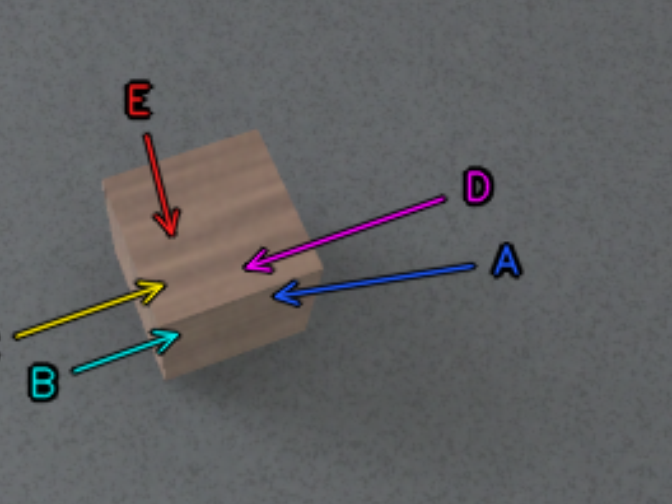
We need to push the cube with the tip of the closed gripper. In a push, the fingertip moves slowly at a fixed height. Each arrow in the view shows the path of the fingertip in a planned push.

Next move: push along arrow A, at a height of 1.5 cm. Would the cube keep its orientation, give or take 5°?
No
